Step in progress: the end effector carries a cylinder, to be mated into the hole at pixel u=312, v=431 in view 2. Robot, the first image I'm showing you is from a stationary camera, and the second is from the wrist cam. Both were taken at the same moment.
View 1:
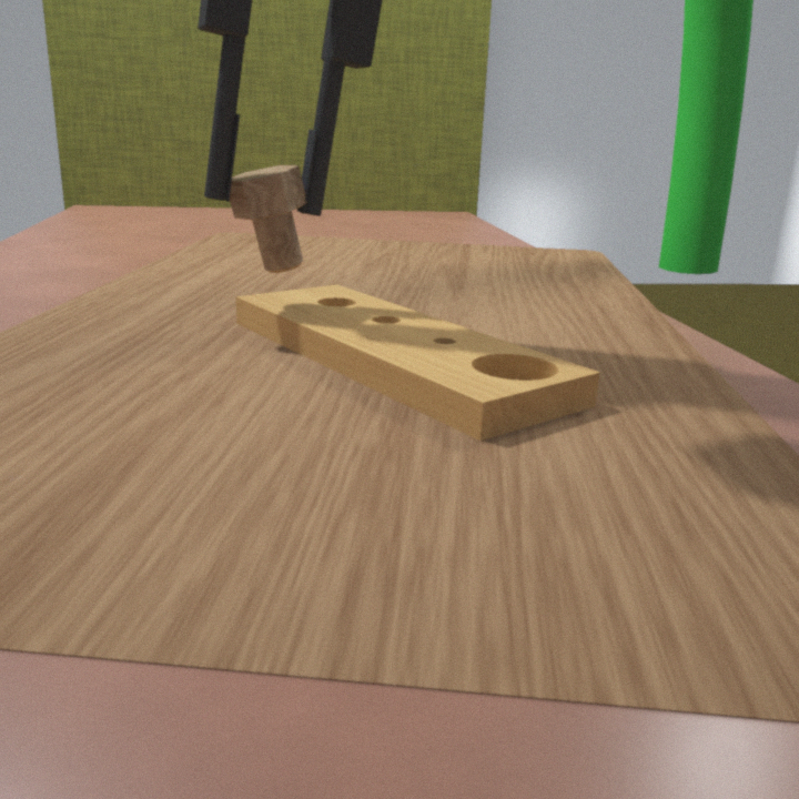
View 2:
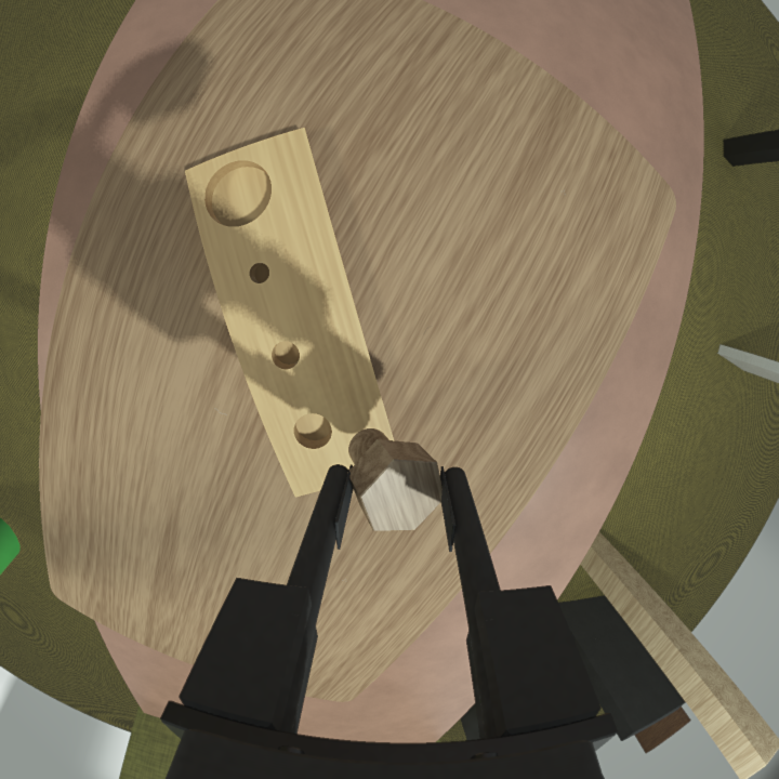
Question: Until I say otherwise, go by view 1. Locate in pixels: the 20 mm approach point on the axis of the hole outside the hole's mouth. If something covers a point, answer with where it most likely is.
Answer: (337, 267)
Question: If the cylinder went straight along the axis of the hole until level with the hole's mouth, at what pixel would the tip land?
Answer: (285, 304)
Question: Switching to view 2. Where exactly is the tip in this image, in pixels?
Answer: (367, 445)
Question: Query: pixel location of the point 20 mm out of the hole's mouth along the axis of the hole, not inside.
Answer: (310, 446)
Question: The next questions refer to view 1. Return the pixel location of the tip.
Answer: (284, 267)
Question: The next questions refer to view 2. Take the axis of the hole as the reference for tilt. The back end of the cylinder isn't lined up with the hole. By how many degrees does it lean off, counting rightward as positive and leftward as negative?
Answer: +13°
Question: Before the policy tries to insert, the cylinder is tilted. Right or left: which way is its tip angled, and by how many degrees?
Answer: Left, 13 degrees
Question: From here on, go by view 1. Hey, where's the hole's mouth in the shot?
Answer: (336, 302)
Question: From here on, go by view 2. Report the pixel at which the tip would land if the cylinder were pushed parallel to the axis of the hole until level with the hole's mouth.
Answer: (364, 430)
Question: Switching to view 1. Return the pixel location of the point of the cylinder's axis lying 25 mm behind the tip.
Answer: (274, 223)
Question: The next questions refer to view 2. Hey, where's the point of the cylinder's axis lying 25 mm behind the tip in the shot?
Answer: (383, 467)
